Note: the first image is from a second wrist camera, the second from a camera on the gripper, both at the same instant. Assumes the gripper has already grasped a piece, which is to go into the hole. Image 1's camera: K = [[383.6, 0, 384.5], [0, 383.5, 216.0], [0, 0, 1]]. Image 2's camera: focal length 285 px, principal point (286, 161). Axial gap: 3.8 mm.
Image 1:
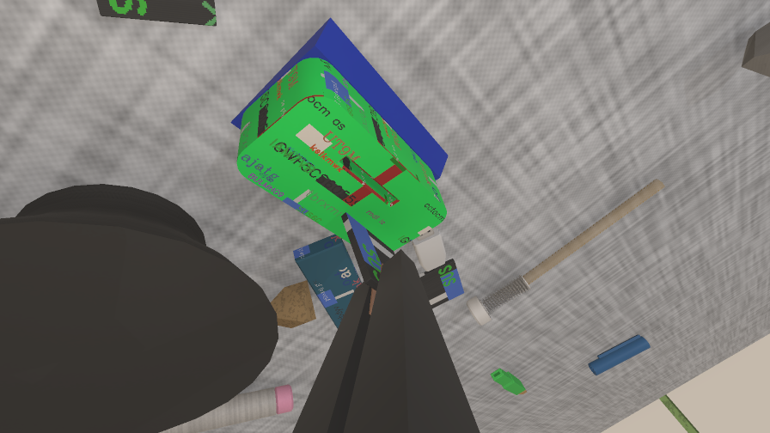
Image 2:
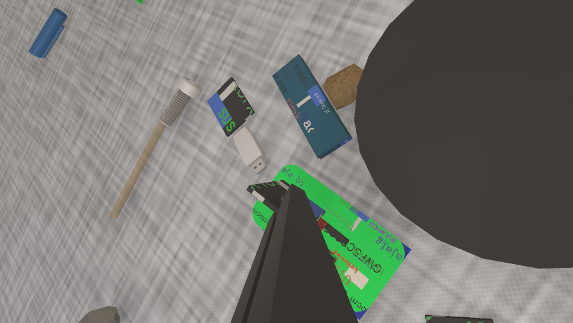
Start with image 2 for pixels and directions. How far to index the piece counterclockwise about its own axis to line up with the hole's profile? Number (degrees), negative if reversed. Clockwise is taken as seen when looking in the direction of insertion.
0
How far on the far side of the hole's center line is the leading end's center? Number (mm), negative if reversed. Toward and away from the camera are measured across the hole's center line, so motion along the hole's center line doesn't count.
+9.8
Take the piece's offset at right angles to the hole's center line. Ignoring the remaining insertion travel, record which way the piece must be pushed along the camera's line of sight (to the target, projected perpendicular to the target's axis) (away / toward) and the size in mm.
Toward, 9.8 mm
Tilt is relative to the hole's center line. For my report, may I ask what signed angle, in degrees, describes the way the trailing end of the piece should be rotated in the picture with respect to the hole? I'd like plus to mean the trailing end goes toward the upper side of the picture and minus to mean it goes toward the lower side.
+16°
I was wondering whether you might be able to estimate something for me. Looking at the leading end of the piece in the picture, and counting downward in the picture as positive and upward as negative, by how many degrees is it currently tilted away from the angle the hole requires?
-16°
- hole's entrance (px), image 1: (370, 183)
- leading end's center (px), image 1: (368, 234)
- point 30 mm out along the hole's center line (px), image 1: (388, 266)
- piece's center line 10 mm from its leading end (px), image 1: (376, 252)
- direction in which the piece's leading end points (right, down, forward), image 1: [-0.27, -0.51, 0.81]
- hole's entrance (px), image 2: (312, 241)
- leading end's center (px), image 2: (302, 196)
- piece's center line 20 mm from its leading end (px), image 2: (286, 203)
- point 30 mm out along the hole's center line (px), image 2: (288, 237)
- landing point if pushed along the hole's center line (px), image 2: (305, 198)
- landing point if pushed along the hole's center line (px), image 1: (366, 225)
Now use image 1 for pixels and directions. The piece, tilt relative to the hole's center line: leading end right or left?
left
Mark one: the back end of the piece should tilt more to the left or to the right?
left
